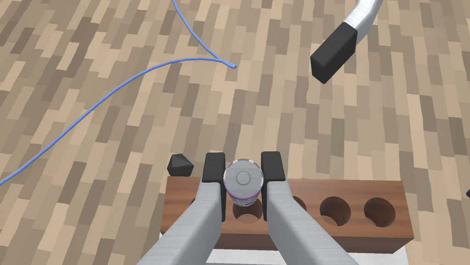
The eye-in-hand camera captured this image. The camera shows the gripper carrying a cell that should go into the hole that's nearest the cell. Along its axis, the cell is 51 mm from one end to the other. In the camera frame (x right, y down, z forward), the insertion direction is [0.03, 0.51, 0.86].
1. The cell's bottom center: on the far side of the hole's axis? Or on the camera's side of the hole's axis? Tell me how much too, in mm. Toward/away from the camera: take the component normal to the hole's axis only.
2 mm to the far side
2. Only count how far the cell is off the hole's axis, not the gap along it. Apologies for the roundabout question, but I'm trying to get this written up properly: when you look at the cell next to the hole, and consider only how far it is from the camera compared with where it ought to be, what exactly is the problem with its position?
It's too far from the camera
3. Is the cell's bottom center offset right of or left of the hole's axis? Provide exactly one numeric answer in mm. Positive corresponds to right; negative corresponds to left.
-2
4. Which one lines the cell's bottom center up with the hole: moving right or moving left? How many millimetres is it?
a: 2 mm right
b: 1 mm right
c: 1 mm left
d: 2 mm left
a
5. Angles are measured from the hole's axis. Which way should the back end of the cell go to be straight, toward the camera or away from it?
Away from the camera, by 17°.
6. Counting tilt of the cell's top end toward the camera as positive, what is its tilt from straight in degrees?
17°
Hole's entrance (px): [247, 209]
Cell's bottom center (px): [243, 191]
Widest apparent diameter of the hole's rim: 31 px
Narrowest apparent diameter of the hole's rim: 29 px
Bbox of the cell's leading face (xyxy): [229, 176, 258, 206]
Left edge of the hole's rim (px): [232, 209]
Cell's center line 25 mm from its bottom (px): [243, 186]
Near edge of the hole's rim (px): [247, 224]
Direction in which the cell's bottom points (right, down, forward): [0.03, 0.24, 0.97]
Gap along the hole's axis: 20 mm
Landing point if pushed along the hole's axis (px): [244, 206]
